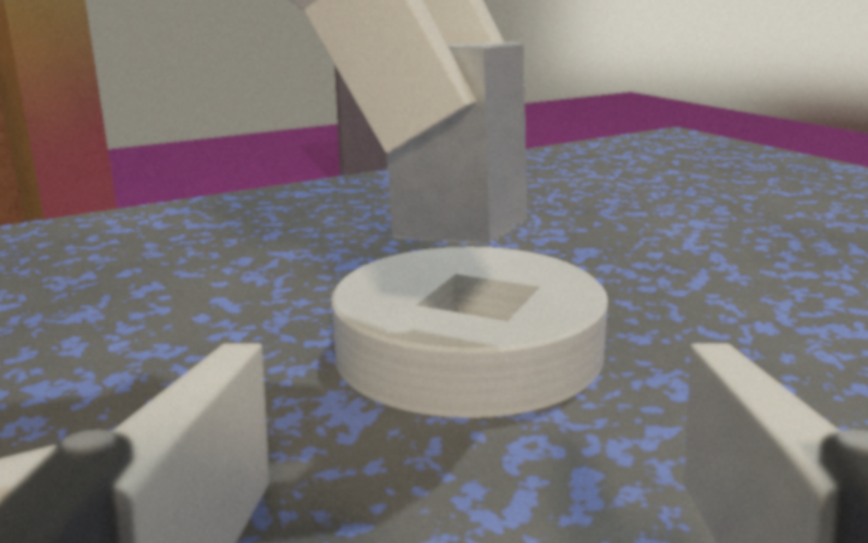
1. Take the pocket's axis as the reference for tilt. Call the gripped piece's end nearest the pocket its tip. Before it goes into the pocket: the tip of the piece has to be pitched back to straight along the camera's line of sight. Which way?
Away from the lens
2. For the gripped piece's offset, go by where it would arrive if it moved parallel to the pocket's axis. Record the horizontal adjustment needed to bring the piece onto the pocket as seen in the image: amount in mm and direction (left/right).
4.8 mm right
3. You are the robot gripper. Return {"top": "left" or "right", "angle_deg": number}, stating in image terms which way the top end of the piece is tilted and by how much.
{"top": "left", "angle_deg": 2}
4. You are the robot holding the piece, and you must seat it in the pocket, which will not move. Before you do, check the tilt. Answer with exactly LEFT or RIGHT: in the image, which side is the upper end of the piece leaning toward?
LEFT
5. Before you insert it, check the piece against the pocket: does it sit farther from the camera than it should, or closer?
Closer
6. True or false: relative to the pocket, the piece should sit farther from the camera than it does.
True
